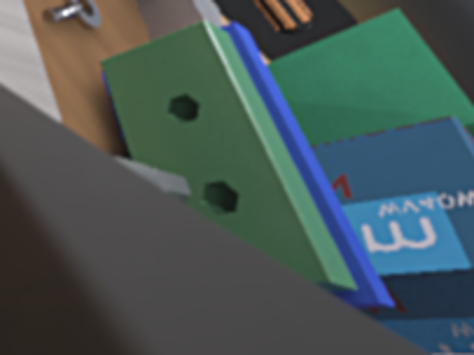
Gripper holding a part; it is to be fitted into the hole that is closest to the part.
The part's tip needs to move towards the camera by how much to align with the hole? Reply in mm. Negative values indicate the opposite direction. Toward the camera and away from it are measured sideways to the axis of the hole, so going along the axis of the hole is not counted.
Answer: 0

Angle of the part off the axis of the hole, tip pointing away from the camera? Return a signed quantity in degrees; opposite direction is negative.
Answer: -4

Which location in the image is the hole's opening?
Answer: (220, 197)

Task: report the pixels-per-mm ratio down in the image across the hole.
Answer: 4.8

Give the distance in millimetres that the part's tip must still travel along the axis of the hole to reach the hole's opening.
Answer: 16 mm

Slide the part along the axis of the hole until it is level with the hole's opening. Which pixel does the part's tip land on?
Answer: (216, 204)

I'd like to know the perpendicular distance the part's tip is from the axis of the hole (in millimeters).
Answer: 2 mm
